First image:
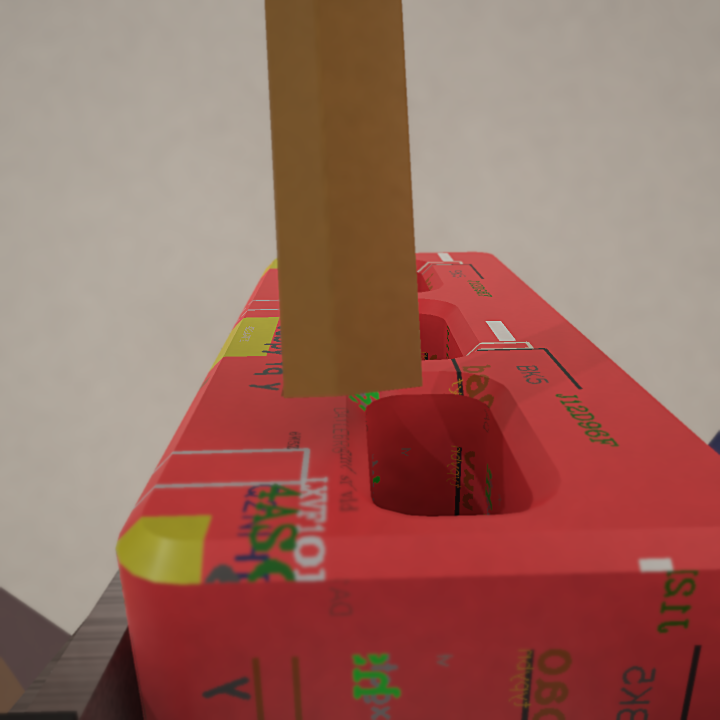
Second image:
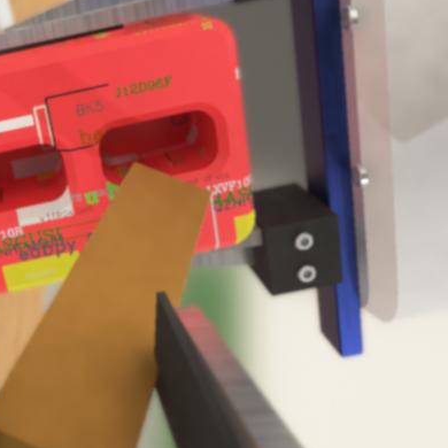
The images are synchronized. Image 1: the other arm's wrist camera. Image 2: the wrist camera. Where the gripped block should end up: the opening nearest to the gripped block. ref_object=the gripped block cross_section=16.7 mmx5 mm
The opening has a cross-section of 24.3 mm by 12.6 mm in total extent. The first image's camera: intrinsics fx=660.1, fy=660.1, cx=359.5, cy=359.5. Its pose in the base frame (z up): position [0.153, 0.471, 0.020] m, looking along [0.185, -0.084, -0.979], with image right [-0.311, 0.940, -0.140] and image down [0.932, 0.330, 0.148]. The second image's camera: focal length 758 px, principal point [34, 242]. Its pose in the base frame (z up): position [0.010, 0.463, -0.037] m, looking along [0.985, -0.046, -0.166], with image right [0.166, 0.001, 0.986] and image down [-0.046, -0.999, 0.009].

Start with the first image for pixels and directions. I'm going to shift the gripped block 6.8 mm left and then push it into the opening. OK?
No. That move goes the wrong way. Tilt the gripped block's rear end 3° right and 21° towards the camera, pivoting on its leading end. Turn it 29° counterclockwise, as seen from its rear end. Shift the gripped block 6.8 mm right. Then guide it straight in.
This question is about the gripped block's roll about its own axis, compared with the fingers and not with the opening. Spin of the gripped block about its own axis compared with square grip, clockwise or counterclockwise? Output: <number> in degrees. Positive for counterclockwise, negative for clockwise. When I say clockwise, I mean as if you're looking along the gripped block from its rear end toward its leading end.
-17
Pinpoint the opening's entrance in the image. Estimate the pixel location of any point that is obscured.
[438, 427]
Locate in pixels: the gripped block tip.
[360, 391]
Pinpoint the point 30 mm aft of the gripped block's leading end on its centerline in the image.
[342, 49]
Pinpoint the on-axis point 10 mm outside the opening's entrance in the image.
[441, 319]
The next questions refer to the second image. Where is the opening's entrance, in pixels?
[160, 150]
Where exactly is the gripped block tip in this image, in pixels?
[168, 187]
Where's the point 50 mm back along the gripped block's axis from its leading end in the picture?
[115, 310]
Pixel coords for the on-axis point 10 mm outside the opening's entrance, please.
[170, 162]
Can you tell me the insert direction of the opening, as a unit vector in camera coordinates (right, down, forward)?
[-0.04, -0.34, 0.94]
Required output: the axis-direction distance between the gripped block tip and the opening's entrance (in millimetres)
3.6 mm
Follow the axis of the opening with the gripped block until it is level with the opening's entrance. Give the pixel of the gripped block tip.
[164, 182]
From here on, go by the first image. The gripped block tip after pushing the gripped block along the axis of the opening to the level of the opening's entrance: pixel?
[361, 428]
